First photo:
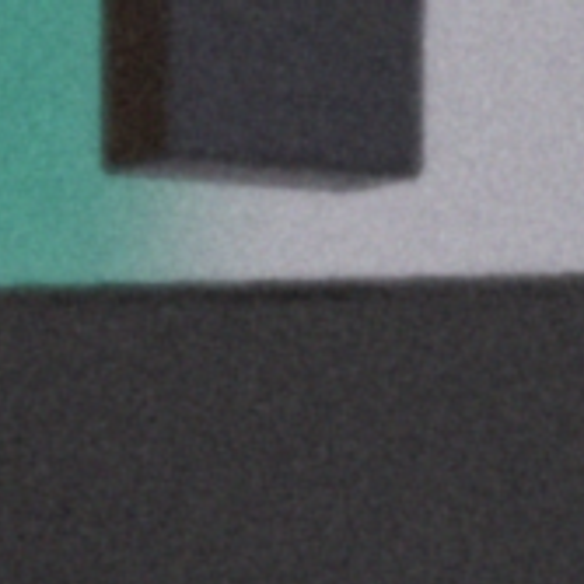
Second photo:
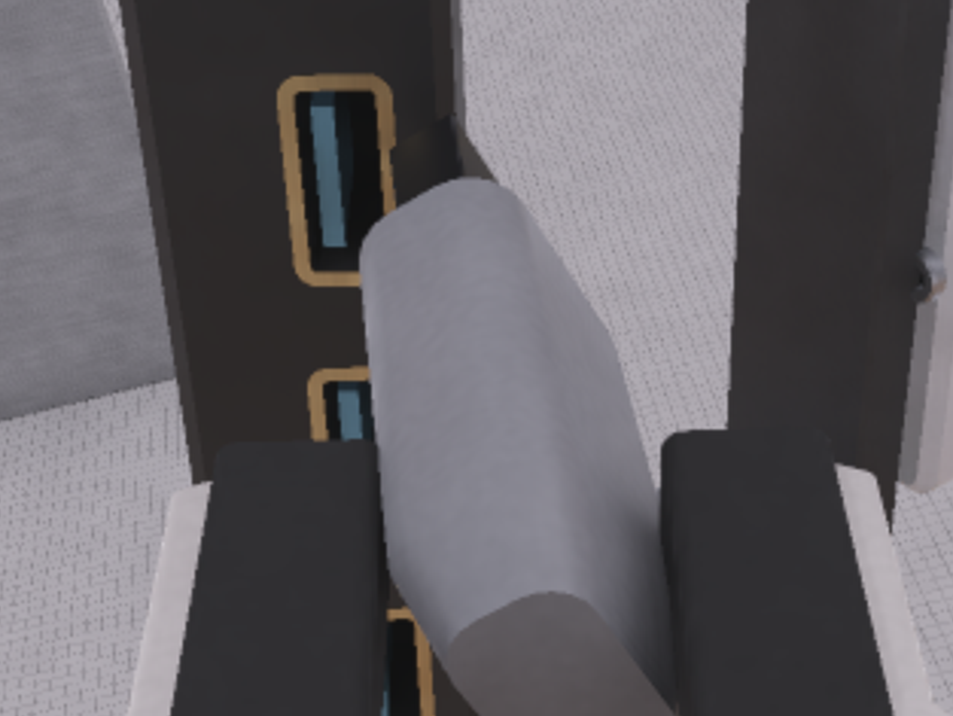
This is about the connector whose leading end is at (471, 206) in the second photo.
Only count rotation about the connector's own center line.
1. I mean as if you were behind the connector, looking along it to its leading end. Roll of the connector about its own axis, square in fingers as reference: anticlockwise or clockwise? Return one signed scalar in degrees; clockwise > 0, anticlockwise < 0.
-29

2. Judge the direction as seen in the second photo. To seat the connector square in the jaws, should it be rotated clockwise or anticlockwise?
clockwise

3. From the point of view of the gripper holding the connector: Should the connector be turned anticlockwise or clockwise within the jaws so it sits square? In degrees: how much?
clockwise, 29 degrees

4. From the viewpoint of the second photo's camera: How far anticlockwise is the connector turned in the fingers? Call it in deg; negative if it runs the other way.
+29
